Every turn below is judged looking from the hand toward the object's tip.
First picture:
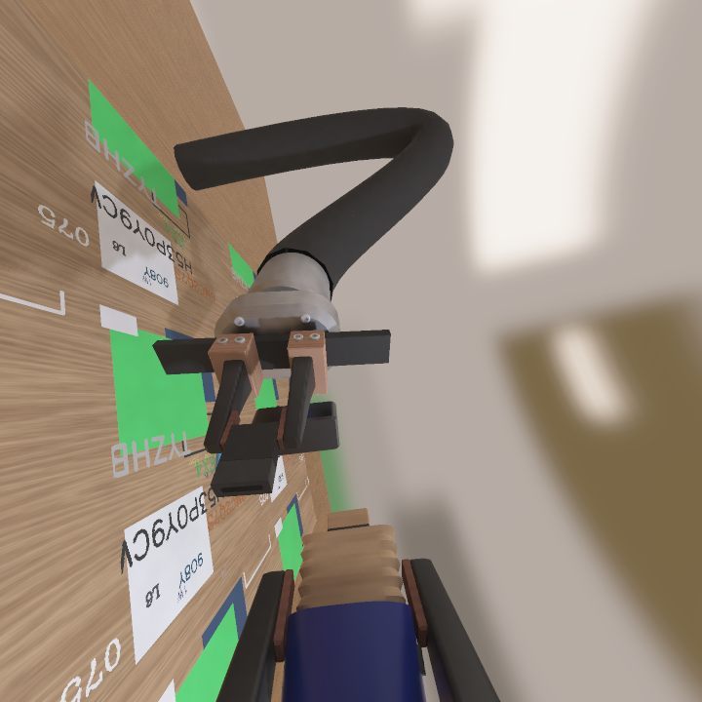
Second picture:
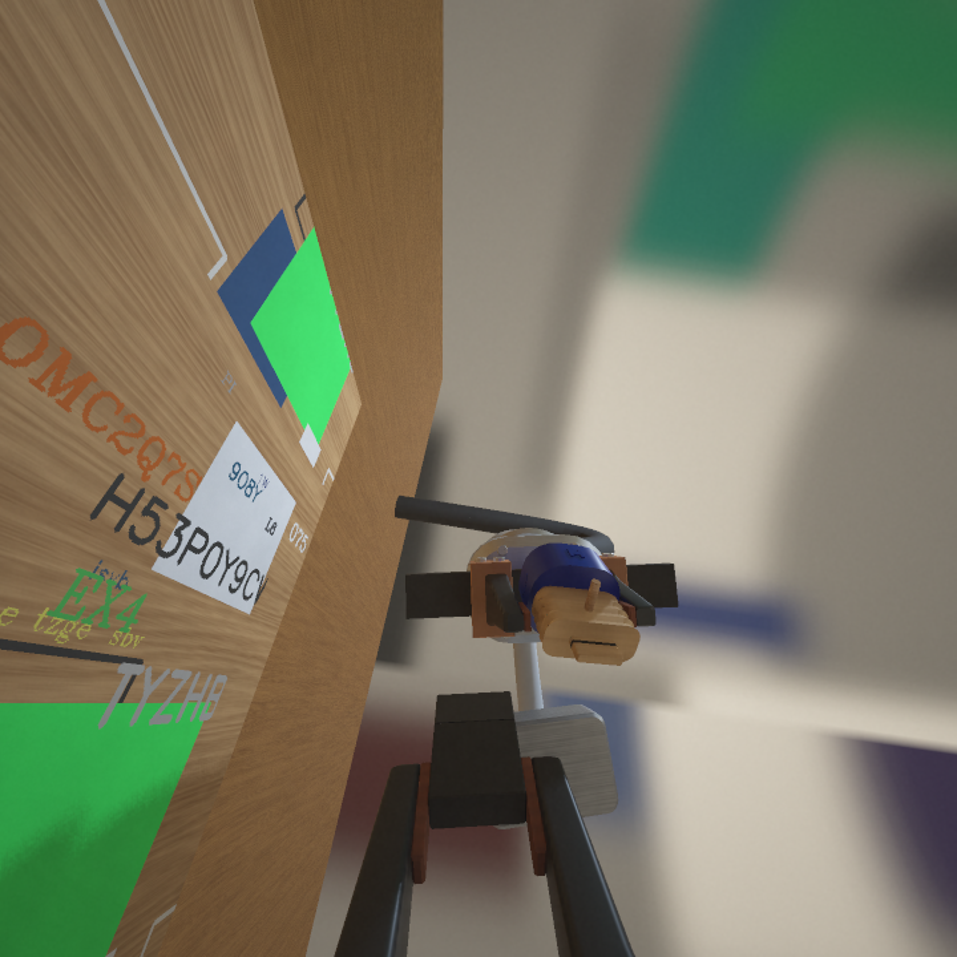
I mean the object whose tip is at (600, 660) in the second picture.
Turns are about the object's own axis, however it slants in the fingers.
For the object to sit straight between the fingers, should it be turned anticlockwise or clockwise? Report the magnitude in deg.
Clockwise, 10 degrees
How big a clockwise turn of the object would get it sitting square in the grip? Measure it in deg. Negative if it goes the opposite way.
10
